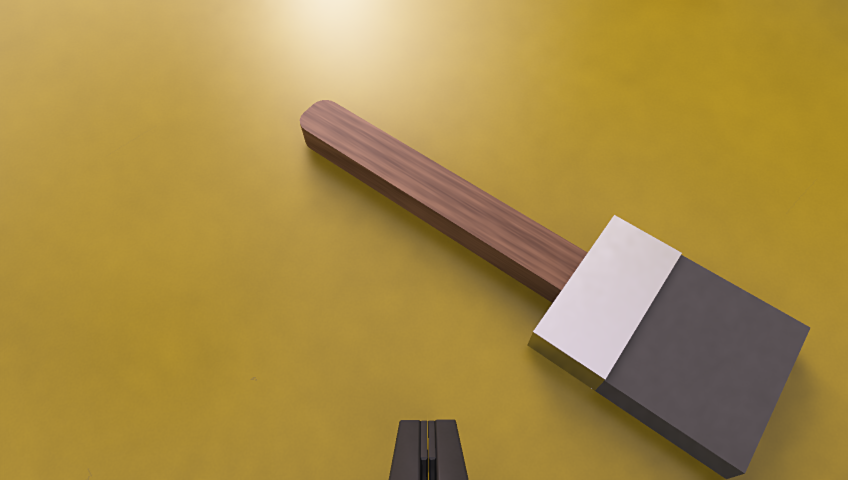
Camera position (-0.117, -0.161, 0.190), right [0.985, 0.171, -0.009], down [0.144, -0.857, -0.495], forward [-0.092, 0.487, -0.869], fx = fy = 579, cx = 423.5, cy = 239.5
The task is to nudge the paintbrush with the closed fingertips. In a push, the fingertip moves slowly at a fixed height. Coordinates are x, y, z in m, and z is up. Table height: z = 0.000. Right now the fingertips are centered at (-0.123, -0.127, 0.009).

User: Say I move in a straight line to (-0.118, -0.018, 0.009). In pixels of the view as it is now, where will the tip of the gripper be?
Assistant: (487, 154)

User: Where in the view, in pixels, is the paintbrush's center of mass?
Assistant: (566, 275)

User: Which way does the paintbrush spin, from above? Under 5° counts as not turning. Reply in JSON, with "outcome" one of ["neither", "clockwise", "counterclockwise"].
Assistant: {"outcome": "clockwise"}

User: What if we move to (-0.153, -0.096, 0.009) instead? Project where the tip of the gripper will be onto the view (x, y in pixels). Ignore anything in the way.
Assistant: (353, 326)
